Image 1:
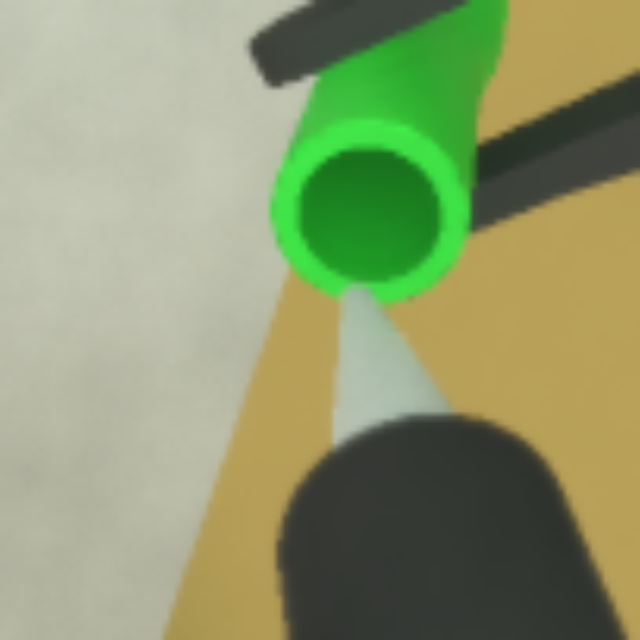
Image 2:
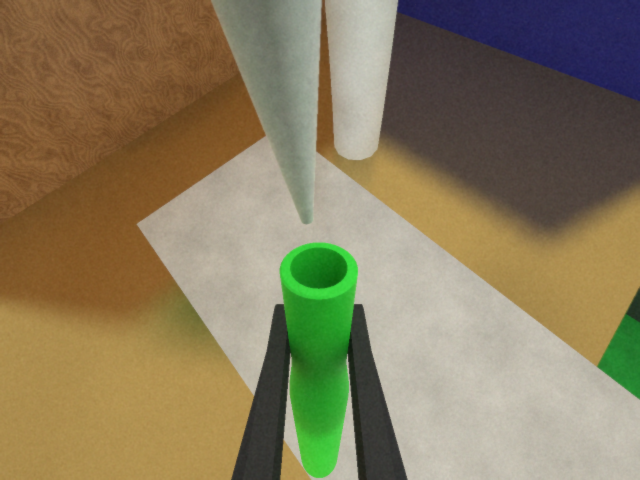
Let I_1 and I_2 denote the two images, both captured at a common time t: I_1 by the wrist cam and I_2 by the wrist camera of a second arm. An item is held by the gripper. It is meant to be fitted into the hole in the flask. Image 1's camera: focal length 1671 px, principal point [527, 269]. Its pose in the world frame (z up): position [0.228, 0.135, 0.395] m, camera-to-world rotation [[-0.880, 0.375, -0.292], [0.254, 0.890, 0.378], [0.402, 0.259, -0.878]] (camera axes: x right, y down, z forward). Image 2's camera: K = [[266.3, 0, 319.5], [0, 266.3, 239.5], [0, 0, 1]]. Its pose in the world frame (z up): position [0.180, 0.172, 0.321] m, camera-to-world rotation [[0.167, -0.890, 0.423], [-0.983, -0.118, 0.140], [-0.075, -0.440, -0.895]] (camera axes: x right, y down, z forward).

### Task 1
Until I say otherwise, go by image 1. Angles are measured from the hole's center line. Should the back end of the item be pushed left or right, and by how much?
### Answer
Left, 11°
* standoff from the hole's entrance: 11 mm
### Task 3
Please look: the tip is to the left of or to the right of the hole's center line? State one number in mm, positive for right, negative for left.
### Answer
1
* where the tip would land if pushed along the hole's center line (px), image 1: [369, 243]
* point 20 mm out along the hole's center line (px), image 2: [318, 178]
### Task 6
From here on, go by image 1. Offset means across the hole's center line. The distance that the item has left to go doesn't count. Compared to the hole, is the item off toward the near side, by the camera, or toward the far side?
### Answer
Toward the far side, 2 mm.
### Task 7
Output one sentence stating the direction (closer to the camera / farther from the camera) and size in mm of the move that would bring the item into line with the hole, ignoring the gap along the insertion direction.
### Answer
Move it 2 mm closer to the camera.
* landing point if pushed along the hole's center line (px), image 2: [308, 262]
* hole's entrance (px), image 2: [318, 266]
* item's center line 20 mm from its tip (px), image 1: [391, 419]
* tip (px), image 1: [357, 297]
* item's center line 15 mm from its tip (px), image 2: [294, 145]
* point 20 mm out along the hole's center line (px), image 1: [345, 318]
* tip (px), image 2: [307, 219]
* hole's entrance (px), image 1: [369, 215]
